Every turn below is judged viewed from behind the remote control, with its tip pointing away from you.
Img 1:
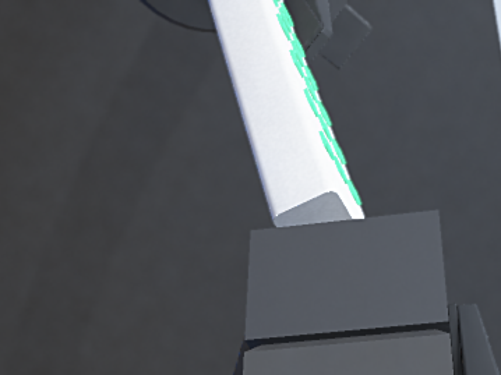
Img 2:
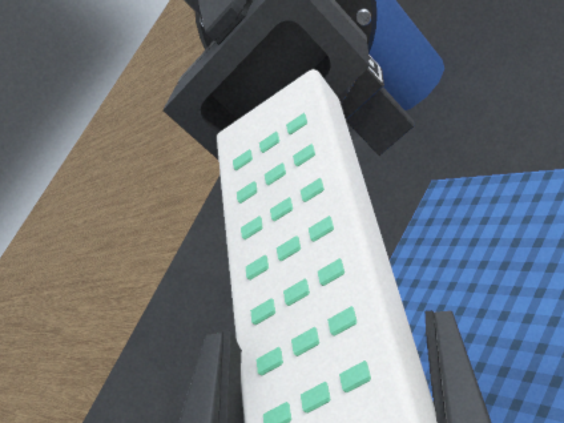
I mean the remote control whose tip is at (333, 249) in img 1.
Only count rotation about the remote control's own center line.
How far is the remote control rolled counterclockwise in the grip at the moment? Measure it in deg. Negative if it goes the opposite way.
24
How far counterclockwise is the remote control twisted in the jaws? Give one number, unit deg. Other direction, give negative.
24
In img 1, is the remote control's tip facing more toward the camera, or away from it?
Toward
